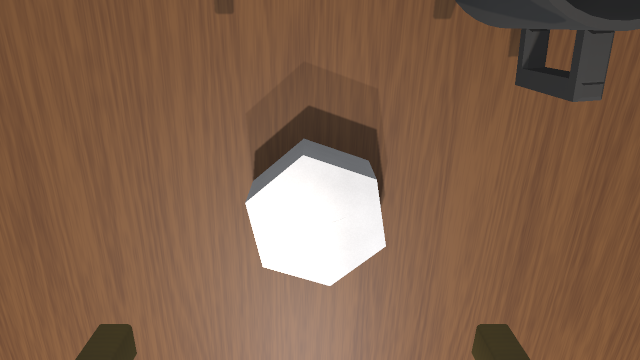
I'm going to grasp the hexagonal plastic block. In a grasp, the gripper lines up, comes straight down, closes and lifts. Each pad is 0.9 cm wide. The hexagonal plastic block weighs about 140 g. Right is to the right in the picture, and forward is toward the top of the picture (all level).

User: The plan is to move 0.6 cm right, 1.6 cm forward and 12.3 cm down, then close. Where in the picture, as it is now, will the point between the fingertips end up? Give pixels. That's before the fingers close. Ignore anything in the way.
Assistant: (318, 153)

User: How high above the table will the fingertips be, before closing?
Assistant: 2.0 cm

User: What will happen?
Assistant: It slips out as the fingers close.

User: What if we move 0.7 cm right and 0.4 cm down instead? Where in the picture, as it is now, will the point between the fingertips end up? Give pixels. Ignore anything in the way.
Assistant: (331, 329)

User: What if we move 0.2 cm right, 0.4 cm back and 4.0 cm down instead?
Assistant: (311, 270)

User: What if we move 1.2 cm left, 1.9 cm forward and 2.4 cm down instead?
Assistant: (268, 238)

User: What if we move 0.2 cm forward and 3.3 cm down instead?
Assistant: (307, 266)

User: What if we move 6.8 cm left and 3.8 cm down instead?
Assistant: (123, 266)
